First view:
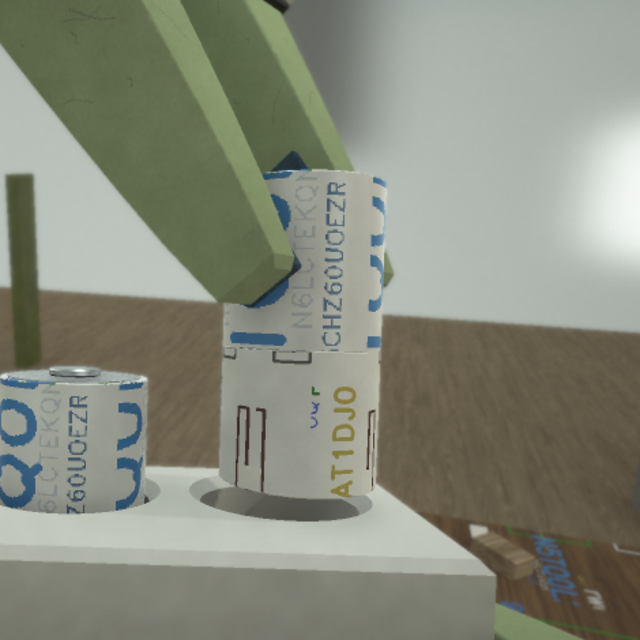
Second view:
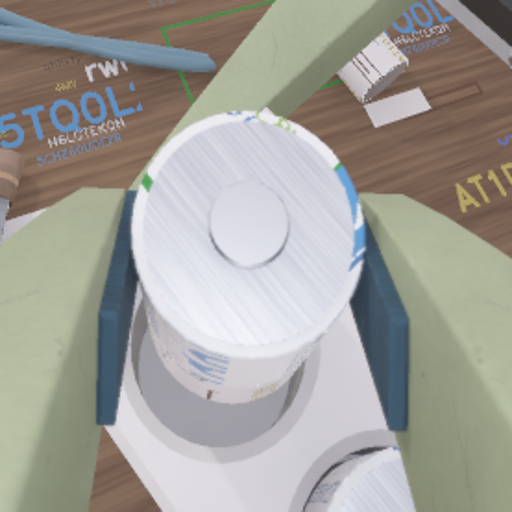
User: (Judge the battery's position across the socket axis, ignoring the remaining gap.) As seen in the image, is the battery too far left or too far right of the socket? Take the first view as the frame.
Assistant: Too far right

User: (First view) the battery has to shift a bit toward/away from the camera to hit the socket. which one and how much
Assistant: away, 4 mm
